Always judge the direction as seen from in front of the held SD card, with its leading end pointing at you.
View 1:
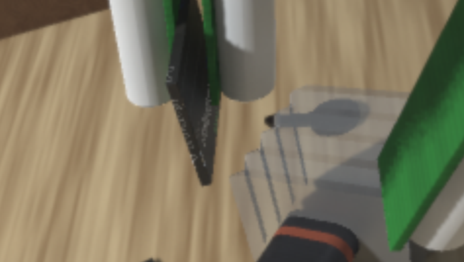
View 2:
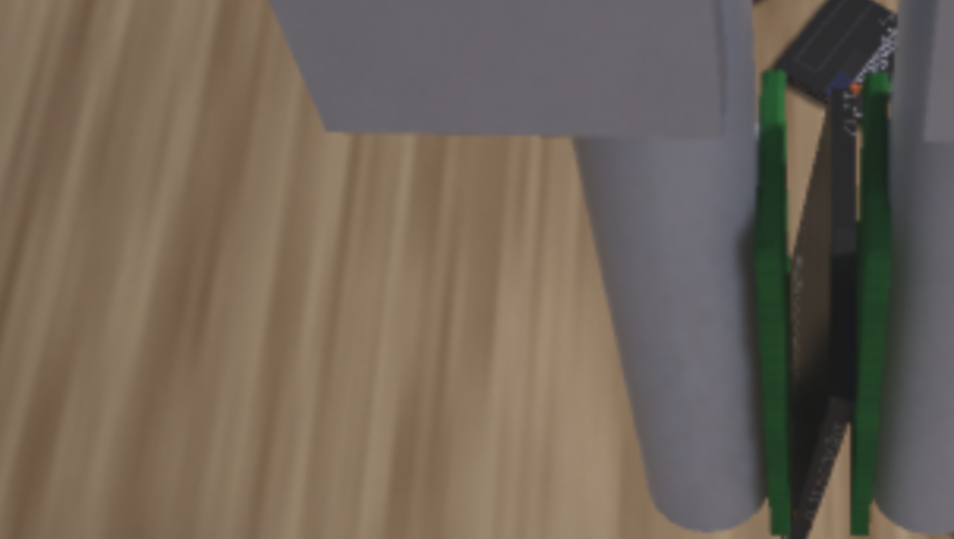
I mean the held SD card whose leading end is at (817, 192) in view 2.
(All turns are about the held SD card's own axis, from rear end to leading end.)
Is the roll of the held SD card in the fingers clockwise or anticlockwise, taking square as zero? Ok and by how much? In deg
anticlockwise, 10°

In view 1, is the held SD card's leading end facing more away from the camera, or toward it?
toward

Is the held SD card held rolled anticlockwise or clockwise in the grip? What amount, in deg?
anticlockwise, 10°
